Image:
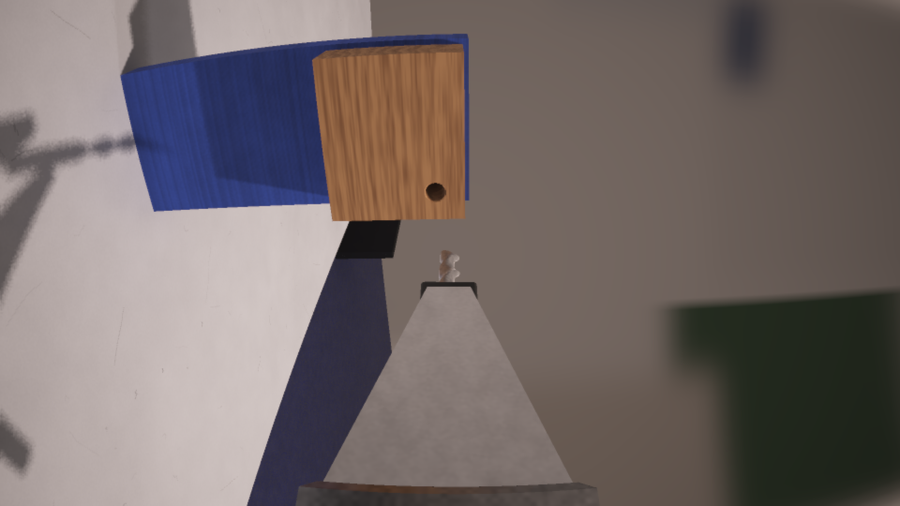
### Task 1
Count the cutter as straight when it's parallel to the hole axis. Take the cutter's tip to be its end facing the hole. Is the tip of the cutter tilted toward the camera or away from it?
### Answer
away
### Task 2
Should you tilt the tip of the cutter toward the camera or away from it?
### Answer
toward
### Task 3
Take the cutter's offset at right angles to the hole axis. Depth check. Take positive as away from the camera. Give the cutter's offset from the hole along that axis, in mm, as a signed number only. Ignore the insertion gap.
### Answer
+10.4
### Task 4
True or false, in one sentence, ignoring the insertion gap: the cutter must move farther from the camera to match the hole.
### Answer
False, it must not move farther from the camera.
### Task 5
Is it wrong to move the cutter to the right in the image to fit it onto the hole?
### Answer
Yes
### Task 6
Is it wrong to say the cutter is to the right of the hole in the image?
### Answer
No
